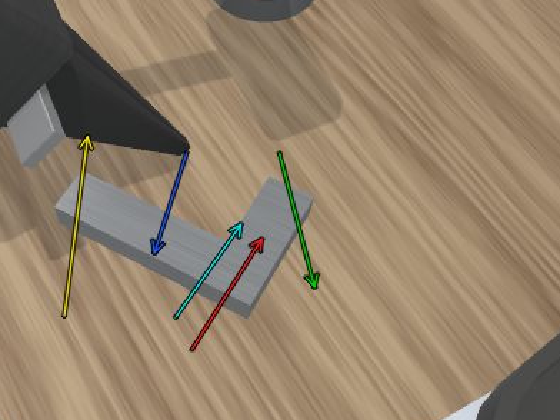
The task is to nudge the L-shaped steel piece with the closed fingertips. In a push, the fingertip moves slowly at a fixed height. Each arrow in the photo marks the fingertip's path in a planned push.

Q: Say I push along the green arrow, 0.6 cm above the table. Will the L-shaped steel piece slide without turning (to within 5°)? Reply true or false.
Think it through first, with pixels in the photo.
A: The push goes from (279, 152) to (314, 286).
In the photo, it goes mostly down.
The center of mass is at (192, 238).
The push's line passes right of the center of mass.
Pushing down, right of the center of mass, turns it clockwise.
Answer: false
